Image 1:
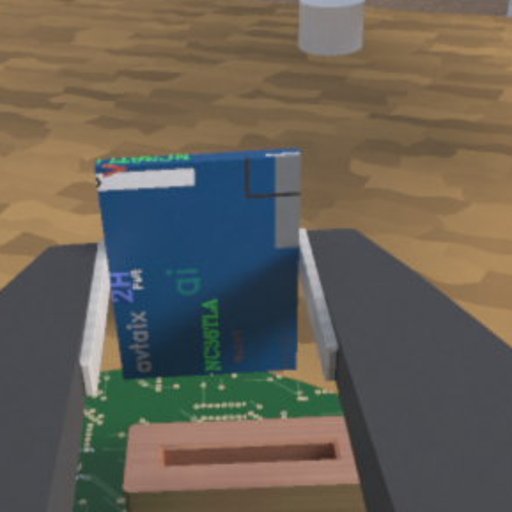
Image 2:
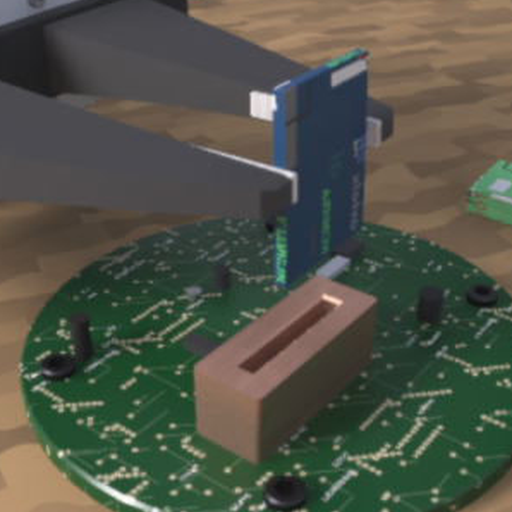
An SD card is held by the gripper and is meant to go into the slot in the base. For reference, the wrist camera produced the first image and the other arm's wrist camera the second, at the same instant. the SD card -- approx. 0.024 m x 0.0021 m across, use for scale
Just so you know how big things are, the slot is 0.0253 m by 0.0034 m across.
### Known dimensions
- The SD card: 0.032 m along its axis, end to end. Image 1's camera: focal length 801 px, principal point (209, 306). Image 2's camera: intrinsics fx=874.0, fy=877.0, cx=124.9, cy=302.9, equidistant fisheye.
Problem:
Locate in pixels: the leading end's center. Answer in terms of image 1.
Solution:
(209, 371)

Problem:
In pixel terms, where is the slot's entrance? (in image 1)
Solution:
(248, 452)

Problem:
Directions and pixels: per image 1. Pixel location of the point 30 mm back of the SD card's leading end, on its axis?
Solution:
(198, 172)

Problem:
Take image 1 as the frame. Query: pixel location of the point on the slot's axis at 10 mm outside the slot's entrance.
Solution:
(247, 399)

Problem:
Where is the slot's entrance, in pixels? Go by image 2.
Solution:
(290, 331)

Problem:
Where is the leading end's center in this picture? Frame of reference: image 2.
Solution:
(321, 255)

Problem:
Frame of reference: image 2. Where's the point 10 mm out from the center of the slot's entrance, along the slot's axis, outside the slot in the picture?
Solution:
(291, 281)

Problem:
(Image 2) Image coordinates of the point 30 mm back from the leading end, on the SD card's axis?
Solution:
(323, 80)

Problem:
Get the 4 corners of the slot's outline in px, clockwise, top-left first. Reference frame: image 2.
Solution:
(236, 363), (323, 296), (339, 302), (253, 371)

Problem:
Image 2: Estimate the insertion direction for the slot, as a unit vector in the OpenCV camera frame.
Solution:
[0.09, 0.84, 0.54]

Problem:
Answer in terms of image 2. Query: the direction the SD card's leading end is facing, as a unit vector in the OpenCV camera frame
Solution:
[0.09, 0.84, 0.54]

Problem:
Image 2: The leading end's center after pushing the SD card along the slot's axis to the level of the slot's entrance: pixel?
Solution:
(318, 322)

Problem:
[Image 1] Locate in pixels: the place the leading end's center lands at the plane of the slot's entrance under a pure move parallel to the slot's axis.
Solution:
(213, 441)

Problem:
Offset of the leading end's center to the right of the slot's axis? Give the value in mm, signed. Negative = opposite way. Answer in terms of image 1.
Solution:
-5.0

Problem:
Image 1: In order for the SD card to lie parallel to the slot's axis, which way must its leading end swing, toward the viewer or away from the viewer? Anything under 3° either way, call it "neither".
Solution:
neither

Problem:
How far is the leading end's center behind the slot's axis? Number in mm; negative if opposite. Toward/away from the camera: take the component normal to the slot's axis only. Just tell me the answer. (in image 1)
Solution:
2.4

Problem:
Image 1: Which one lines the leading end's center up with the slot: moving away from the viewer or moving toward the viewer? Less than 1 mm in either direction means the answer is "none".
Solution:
toward
